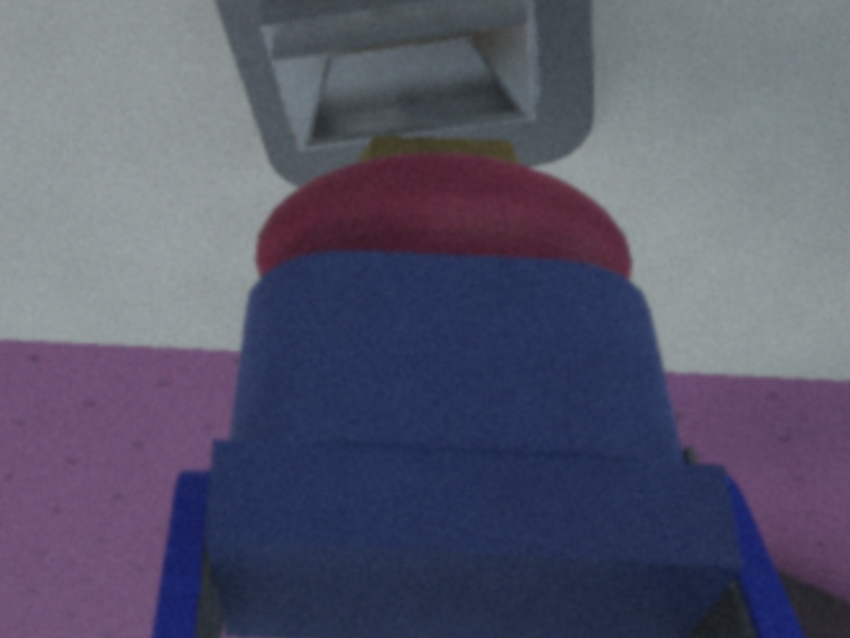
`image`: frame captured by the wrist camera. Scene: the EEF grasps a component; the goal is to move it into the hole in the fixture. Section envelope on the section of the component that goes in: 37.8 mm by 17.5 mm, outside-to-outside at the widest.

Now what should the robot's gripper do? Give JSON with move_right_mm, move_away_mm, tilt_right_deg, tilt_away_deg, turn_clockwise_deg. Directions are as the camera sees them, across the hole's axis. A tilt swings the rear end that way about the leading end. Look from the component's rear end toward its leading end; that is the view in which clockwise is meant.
{"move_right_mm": -4.2, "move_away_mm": -2.6, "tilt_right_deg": 2, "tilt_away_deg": -2, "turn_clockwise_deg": -12}
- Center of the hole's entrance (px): (406, 91)
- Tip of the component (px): (436, 172)
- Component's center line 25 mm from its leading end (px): (442, 294)
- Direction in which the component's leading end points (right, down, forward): [0.06, -0.71, 0.70]
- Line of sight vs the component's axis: 47 degrees

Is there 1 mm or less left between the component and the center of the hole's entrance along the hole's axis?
No
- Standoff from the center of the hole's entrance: 0.0188 m
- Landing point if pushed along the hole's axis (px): (430, 100)
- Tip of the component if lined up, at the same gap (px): (411, 163)
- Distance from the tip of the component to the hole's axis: 0.0049 m
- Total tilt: 3 degrees
